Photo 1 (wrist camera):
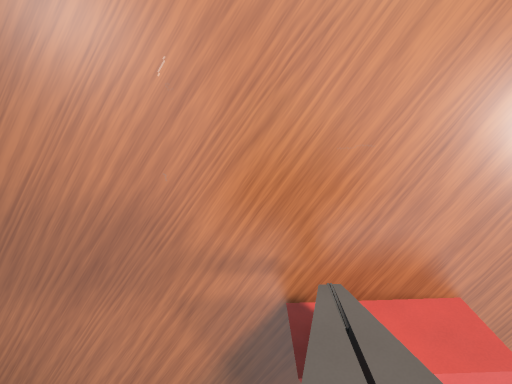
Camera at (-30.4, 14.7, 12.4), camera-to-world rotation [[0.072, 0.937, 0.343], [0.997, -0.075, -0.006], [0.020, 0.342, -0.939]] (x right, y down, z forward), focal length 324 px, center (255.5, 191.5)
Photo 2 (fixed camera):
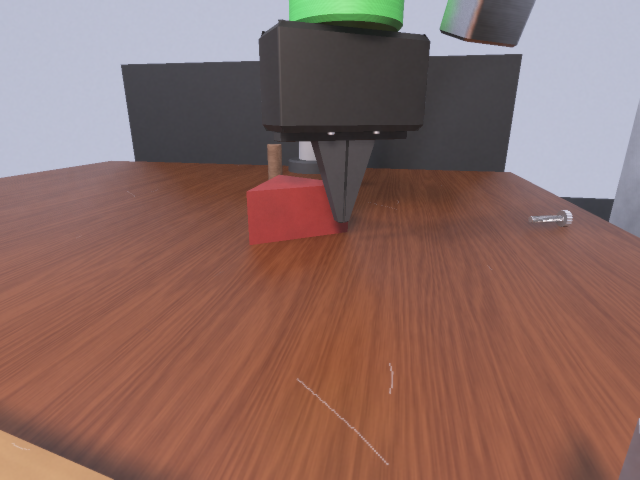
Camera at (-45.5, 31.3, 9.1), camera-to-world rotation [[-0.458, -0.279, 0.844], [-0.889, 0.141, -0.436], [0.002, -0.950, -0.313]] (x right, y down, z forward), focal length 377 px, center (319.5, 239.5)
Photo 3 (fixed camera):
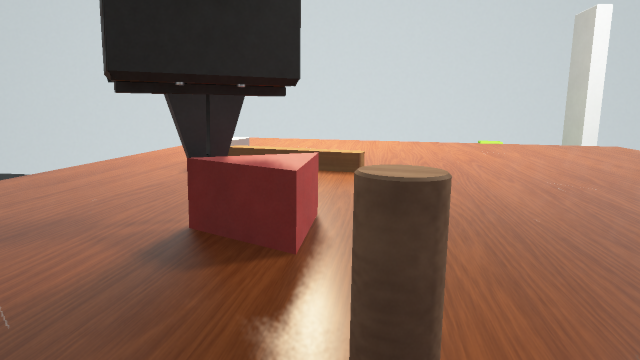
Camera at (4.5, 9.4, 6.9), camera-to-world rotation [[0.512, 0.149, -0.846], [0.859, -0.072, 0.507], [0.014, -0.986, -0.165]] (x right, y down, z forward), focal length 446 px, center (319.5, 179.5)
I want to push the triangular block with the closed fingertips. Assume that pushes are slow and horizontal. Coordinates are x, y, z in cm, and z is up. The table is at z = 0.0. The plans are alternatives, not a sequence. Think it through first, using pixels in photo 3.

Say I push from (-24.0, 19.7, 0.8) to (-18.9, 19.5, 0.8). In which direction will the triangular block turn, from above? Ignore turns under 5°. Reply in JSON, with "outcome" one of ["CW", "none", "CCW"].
Center of mass: (268, 195)
Path: (234, 195) to (261, 211)
The line of the push goes through the center of mass.
That leaves almost no lever to turn it.
Answer: {"outcome": "none"}

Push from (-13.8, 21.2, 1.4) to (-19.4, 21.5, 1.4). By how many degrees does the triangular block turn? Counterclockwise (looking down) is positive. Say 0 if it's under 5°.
Center of mass: (268, 195)
Path: (334, 218) to (288, 197)
Looking along the push, its line passes 2.0 cm right of the center of mass.
Pushing on the right turns it counterclockwise.
Answer: 19

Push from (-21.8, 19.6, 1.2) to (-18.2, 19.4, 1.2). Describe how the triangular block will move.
Center of mass: (268, 195)
Path: (243, 195) to (264, 206)
Looking along the push, its line passes 0.1 cm right of the center of mass.
That leaves almost no lever to turn it.
Answer: It slides along with almost no turn.

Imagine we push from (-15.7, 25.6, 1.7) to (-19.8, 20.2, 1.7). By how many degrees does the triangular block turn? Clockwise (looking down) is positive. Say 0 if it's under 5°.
Center of mass: (268, 195)
Path: (379, 197) to (266, 192)
Looking along the push, its line passes 2.1 cm right of the center of mass.
Pushing on the right turns it counterclockwise.
Answer: -47
